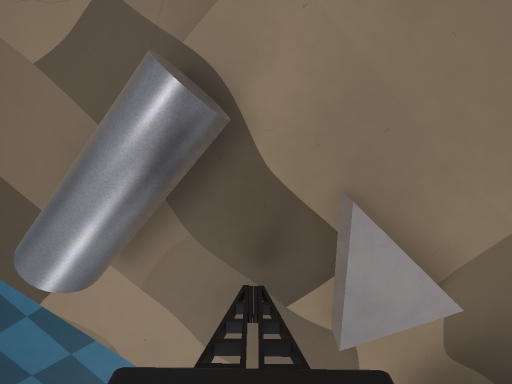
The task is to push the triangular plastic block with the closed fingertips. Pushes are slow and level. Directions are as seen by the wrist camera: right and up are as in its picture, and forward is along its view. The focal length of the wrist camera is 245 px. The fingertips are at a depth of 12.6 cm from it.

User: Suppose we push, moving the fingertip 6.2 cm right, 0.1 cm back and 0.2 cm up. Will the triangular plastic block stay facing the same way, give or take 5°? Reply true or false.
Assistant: true
